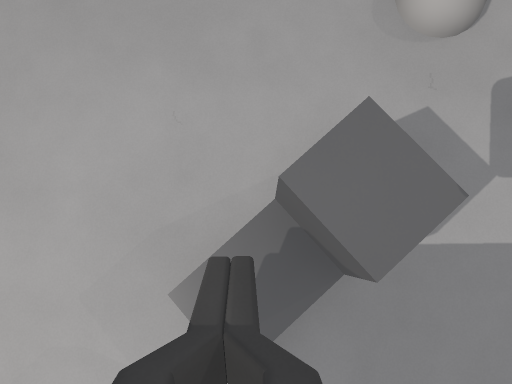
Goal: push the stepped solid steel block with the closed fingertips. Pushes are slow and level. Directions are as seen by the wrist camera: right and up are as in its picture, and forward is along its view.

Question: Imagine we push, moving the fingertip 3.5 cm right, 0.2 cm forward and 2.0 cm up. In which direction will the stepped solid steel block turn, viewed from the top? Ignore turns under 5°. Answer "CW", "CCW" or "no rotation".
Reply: no rotation

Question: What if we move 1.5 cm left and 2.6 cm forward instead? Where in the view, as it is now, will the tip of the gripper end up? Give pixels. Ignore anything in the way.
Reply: (195, 268)

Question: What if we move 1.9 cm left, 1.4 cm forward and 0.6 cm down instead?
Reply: (177, 292)

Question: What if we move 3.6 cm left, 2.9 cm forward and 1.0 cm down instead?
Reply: (142, 294)

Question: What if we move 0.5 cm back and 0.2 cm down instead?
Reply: (231, 297)
